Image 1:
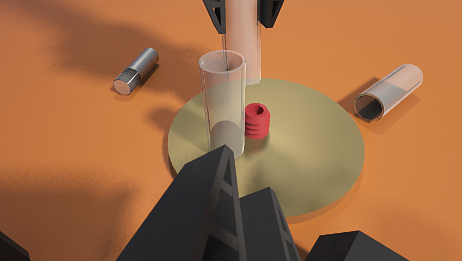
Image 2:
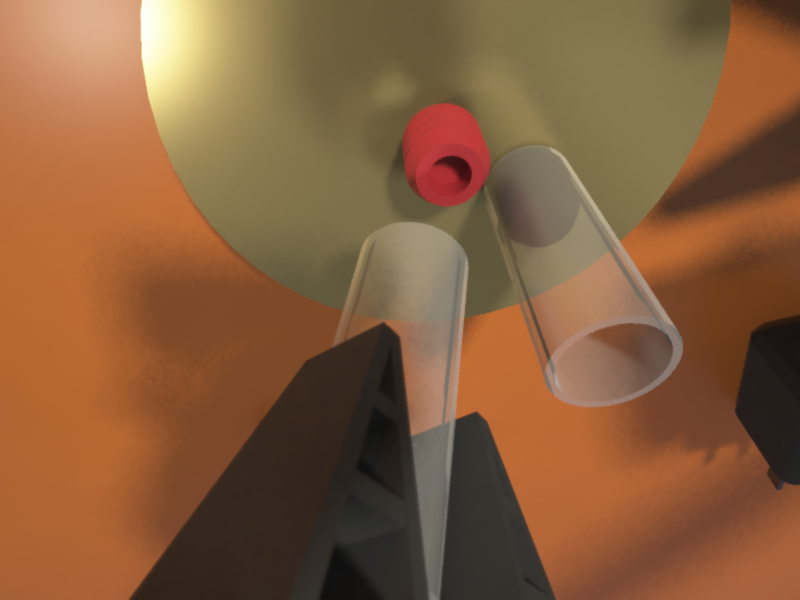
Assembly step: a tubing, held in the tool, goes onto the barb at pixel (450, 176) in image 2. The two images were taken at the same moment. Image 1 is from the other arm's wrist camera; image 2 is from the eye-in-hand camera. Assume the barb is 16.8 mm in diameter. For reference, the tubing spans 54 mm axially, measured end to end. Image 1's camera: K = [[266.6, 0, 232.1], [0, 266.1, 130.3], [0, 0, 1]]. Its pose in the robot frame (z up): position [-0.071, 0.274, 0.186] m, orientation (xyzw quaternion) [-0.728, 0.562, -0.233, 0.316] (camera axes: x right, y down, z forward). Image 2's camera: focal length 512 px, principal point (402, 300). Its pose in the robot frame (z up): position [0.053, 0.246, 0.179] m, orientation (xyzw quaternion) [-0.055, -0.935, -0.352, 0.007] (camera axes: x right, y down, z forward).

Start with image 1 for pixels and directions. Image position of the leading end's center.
(243, 79)
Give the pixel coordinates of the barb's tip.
(256, 110)
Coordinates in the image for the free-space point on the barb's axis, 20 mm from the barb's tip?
(257, 79)
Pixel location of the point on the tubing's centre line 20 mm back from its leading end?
(241, 43)
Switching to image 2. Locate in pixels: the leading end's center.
(414, 263)
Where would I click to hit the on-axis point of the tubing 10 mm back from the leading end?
(406, 303)
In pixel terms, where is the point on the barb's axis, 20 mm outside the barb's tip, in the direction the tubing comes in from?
(464, 235)
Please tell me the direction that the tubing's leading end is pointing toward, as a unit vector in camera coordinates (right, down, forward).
[0.15, -0.73, 0.66]
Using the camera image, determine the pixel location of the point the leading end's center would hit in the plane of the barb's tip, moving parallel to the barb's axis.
(409, 225)
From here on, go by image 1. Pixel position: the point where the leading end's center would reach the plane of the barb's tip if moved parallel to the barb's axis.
(242, 98)
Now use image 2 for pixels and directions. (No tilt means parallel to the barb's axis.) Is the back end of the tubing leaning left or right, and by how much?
Left, 12°
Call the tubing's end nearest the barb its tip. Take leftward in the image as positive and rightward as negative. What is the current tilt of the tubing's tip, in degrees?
-12°
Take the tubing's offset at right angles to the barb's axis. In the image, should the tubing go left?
No
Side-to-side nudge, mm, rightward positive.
9 mm
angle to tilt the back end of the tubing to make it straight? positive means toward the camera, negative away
+5°
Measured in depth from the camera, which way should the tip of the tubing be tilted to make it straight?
Away from the camera
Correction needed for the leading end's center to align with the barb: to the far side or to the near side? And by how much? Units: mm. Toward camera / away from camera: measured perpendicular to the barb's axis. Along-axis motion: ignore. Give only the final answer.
9 mm to the near side
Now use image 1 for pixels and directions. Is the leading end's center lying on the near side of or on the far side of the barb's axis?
Far side
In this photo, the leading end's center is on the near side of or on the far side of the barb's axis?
Far side
